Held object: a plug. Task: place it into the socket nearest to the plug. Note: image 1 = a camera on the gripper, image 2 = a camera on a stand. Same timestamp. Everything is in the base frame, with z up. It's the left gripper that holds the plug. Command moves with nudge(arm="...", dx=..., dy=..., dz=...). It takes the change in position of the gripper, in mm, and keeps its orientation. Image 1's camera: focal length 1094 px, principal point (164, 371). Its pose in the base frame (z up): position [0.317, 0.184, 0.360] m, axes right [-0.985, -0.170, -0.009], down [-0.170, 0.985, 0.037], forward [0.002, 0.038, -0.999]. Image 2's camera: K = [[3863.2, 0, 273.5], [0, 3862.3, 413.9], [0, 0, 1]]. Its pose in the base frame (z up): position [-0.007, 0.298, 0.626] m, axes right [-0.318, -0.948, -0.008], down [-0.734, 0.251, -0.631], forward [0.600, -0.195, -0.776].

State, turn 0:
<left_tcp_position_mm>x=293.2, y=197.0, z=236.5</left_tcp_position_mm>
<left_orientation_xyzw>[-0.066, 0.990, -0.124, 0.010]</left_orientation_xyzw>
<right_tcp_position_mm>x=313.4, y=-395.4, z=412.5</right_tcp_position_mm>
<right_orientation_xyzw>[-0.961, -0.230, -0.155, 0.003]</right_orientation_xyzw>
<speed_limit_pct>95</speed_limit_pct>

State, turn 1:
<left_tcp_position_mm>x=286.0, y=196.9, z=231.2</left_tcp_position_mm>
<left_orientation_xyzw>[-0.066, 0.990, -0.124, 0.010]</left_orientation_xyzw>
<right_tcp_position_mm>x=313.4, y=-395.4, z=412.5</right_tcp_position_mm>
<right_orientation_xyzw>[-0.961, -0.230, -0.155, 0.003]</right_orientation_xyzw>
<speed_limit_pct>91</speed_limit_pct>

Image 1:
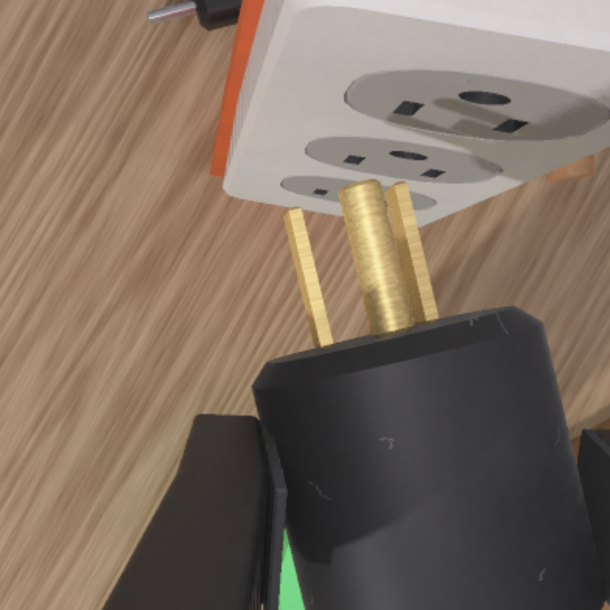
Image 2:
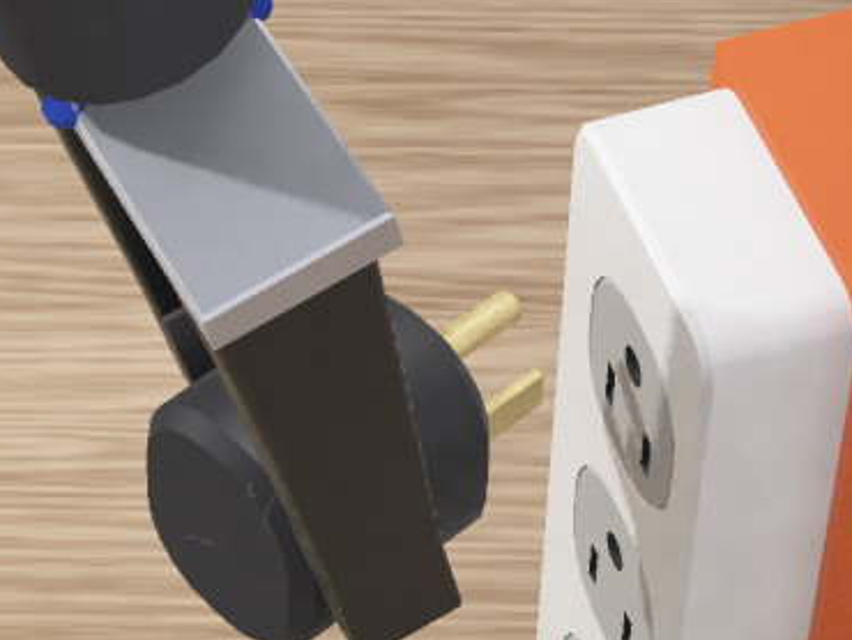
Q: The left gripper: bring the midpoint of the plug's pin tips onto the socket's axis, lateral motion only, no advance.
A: nudge(arm="left", dx=-12.7, dy=0.0, dz=-3.2)
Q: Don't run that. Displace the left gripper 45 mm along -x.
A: nudge(arm="left", dx=-45.0, dy=0.0, dz=0.0)
